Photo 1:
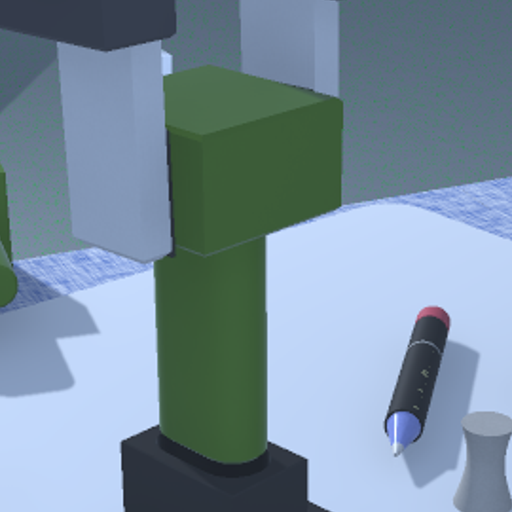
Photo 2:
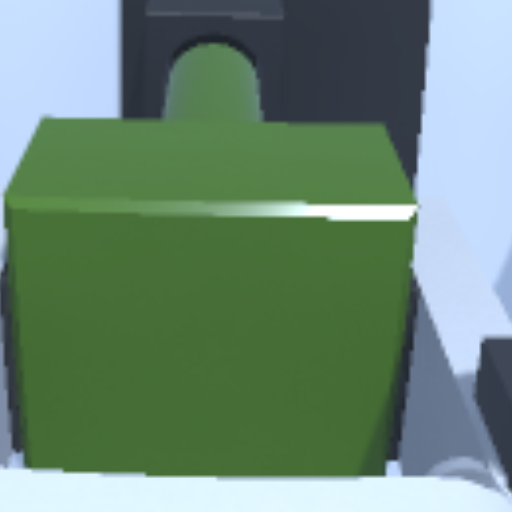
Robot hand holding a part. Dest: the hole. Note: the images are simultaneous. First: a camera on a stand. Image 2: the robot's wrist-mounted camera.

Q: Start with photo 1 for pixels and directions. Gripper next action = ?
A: It's lined up and straight, so guide it straight in.
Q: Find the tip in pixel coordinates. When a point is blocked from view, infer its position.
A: (213, 440)
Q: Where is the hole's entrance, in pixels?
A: (213, 449)
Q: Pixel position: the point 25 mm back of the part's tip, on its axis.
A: (211, 344)
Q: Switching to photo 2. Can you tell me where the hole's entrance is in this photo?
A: (212, 116)
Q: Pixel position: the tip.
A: (212, 120)
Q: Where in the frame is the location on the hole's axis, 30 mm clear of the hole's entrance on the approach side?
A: (210, 180)
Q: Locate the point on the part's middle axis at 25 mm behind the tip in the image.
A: (211, 173)
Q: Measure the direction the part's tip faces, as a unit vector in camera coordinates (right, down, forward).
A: [-0.01, -0.29, 0.96]
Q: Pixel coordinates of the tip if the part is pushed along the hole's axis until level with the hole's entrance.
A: (212, 116)
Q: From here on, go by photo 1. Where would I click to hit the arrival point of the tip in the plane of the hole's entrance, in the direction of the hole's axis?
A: (213, 449)
